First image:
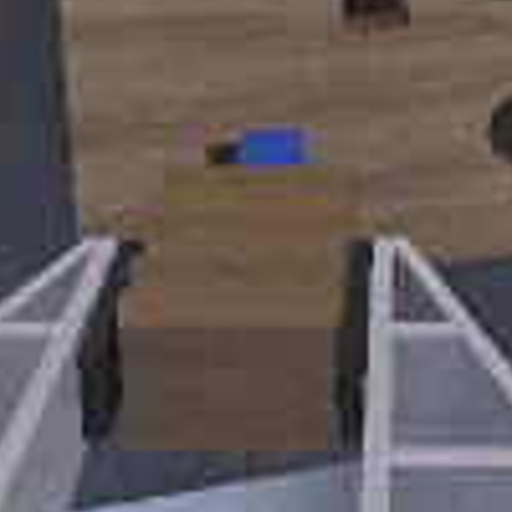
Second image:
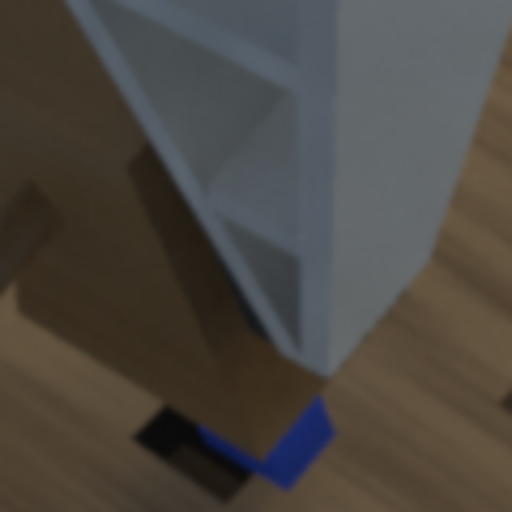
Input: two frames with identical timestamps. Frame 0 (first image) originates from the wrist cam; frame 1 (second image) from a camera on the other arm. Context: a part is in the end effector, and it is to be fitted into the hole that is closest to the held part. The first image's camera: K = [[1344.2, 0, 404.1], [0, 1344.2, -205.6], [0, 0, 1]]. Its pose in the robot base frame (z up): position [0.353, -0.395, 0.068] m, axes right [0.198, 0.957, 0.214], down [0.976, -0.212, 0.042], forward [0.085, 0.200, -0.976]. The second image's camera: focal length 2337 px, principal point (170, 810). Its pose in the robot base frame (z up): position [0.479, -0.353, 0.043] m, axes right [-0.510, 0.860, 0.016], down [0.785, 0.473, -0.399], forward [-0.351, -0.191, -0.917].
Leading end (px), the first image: (274, 148)
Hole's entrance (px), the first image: (241, 166)
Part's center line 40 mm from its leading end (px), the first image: (231, 376)
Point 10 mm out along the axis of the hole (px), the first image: (250, 195)
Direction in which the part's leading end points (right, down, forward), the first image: [0.00, -0.24, 0.97]
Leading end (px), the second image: (272, 441)
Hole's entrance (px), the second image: (206, 441)
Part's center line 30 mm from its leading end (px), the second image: (140, 148)
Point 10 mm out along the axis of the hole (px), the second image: (211, 352)
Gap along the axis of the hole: 1 mm
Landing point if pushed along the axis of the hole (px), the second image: (271, 452)
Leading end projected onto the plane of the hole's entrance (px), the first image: (273, 145)
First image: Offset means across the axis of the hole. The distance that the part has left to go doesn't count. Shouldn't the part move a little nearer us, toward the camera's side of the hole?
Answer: No
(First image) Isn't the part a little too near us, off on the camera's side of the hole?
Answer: Yes
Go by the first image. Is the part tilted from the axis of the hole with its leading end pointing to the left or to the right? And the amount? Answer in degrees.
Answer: Right, 15.1°
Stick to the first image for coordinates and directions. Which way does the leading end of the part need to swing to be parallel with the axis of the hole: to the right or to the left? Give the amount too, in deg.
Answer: Left, 15.1°
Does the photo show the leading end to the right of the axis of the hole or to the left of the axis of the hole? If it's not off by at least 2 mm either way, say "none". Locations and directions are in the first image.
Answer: Right
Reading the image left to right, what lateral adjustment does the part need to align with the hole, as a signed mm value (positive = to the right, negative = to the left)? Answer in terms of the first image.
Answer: -4 mm
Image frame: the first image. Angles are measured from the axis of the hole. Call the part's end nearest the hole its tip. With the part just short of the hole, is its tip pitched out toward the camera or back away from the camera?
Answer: Out toward the camera
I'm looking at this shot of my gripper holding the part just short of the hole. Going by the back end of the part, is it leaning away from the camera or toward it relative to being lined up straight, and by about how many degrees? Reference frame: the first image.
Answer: Away from the camera, 7.2°
